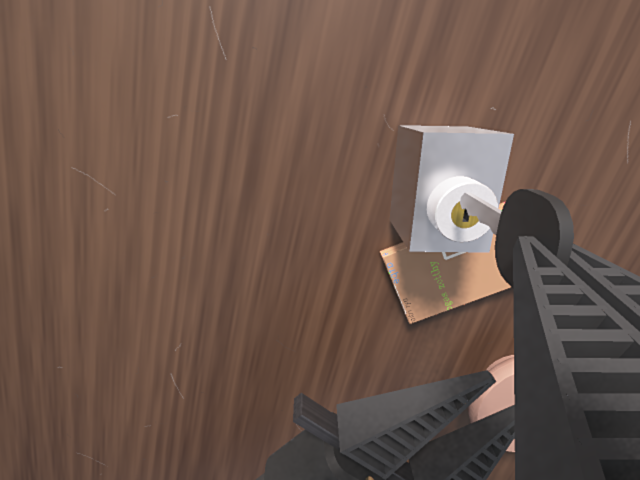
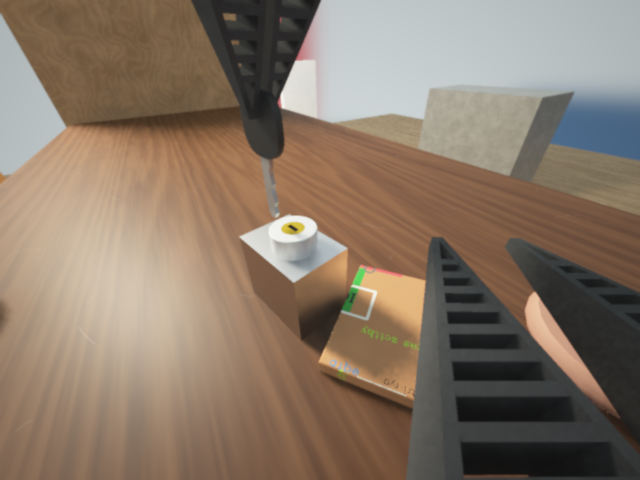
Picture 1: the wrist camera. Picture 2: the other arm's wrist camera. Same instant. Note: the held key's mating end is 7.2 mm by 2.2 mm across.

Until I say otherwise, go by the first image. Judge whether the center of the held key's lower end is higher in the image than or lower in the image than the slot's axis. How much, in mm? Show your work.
Tip at [463, 199], slot at [466, 213]
Gap along the axis ≈ 6.4 mm
Pushed straight in, it lands at [457, 195]
Its miss has a component of 18.0 px up in the image
Scale that way ≈ 2.37 px/mm
Offset = 18.0 / 2.37 = 7.6 mm
=> 7.6 mm higher
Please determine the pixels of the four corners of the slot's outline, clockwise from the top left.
[465, 204], [471, 204], [468, 222], [462, 222]
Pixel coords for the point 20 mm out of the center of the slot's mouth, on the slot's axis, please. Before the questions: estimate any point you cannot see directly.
[488, 229]
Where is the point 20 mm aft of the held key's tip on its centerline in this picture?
[486, 214]
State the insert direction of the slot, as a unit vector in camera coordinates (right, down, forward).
[-0.01, -0.36, 0.93]
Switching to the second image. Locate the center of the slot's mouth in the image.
[293, 227]
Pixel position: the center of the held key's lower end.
[275, 216]
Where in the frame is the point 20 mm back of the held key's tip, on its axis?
[270, 180]
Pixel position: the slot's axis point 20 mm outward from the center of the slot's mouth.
[289, 194]
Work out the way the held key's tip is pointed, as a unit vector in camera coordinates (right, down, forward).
[0.03, 0.81, 0.58]
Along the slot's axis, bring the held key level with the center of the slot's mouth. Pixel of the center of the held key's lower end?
[277, 226]
